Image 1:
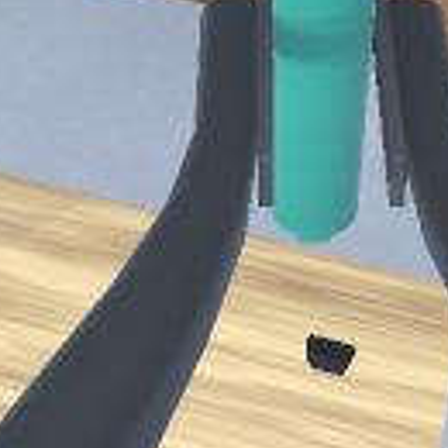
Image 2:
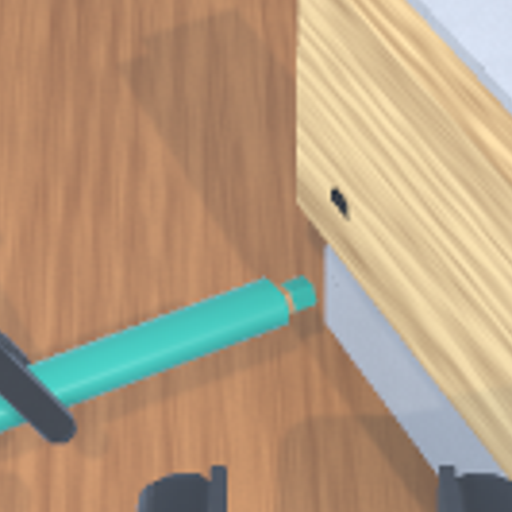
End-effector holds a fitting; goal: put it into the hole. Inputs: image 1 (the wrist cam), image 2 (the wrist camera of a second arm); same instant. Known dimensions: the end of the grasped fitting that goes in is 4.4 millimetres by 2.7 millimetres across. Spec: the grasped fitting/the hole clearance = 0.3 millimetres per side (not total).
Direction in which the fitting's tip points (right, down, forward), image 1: [0.02, 0.62, 0.78]
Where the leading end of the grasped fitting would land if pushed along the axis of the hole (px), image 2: (353, 271)
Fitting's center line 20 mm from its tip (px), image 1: (317, 137)
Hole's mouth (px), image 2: (340, 201)
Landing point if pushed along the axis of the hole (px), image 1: (311, 257)
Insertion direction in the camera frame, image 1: [0.02, 0.62, 0.78]
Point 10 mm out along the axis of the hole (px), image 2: (271, 226)
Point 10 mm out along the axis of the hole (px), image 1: (332, 317)
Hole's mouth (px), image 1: (329, 355)
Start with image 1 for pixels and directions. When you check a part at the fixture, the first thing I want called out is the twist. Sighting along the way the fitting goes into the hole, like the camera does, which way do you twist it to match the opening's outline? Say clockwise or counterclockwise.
clockwise
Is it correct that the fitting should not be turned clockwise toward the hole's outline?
No
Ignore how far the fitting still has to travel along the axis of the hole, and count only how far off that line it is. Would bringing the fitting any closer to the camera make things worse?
No
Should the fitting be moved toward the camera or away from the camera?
toward the camera
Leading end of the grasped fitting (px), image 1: (313, 230)
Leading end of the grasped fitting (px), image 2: (308, 288)
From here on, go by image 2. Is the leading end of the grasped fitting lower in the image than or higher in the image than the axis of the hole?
Lower
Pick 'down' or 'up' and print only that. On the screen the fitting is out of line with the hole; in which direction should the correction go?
up
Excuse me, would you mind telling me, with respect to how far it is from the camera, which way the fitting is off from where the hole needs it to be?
Too far from the camera
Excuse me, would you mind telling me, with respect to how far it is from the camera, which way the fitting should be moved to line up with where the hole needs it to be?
Nearer the camera
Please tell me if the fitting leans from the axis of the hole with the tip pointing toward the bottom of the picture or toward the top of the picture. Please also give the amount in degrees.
0 deg
